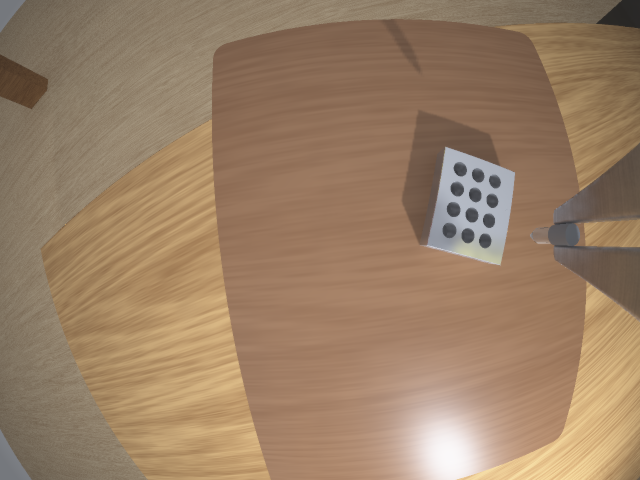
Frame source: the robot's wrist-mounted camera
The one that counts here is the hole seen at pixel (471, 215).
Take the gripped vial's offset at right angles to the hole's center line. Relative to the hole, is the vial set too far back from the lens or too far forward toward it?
Too far back from the lens, 16 mm.
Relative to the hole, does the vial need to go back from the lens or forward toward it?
Forward toward the lens, 16 mm.
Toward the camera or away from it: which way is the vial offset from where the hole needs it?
Away
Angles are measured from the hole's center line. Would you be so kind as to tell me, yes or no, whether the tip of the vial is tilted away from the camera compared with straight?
Yes
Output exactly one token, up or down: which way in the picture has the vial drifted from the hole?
down
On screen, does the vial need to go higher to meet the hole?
Yes
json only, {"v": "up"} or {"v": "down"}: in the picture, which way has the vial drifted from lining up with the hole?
{"v": "down"}
